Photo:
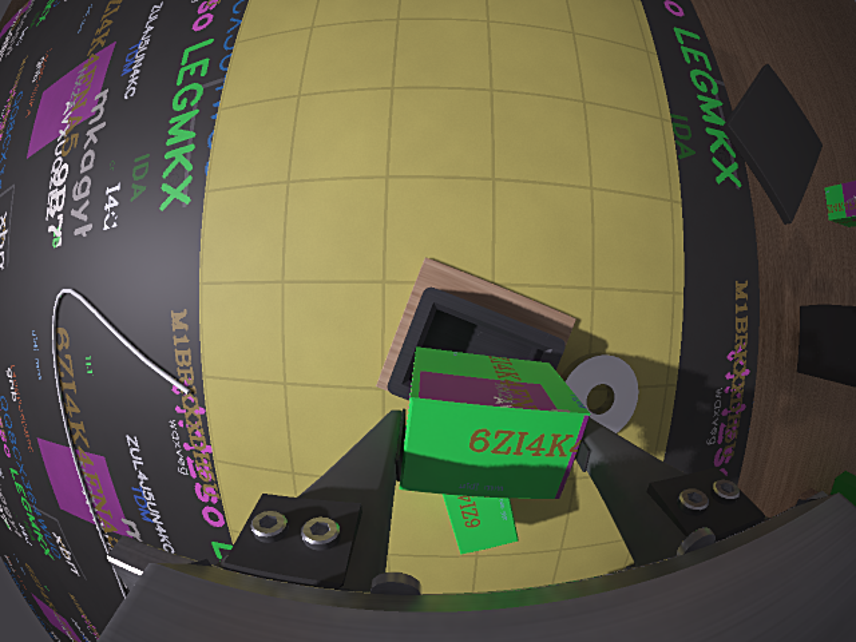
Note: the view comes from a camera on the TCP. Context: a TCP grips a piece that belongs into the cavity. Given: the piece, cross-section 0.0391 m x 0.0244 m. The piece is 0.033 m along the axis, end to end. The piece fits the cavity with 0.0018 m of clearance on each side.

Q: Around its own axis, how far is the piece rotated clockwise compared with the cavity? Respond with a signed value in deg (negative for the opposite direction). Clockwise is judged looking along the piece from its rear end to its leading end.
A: -13
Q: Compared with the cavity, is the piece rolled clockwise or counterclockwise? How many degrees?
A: Counterclockwise, 13 deg
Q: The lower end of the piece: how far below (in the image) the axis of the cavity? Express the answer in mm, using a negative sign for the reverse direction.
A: +3
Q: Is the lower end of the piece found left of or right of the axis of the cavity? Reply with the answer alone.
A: Left
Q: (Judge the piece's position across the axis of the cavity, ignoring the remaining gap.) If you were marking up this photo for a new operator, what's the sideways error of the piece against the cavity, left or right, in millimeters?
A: Left, 3 mm
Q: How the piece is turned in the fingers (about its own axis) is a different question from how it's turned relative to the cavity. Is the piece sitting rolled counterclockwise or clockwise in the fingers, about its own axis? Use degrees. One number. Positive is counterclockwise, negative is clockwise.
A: -8
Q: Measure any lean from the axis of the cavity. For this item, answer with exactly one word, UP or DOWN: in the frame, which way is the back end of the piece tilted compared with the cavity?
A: DOWN
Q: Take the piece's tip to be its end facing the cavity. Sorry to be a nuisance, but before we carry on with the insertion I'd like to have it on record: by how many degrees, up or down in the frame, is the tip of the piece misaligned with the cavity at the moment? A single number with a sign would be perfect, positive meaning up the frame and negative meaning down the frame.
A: +10°
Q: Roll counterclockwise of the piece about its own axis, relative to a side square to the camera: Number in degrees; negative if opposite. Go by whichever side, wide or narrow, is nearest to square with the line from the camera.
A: -24
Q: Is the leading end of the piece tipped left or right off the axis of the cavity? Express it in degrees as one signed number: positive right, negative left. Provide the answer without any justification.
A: -1
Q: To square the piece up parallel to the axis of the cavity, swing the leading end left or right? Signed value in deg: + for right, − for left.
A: +1
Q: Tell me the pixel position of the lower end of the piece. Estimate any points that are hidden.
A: (477, 393)
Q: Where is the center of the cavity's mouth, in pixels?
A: (478, 367)
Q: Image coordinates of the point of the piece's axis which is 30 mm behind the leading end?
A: (492, 450)
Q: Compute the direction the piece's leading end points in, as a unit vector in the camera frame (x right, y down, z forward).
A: [-0.01, -0.25, 0.97]
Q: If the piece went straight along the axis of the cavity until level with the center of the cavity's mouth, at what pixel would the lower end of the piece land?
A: (469, 375)
